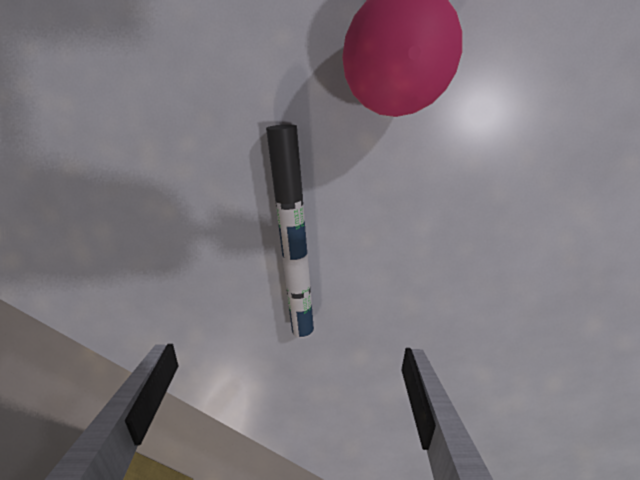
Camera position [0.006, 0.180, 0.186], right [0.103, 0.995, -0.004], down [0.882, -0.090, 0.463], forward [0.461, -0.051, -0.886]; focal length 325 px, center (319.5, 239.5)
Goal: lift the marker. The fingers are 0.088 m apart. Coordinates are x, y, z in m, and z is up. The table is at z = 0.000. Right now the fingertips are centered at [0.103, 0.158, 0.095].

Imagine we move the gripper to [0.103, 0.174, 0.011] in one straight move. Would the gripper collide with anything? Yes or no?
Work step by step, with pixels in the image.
Path of the gripper's tip: [289, 356] to [326, 247]
Height above the table: 0.095 m to 0.011 m
Nothing is in the way.
Answer: No
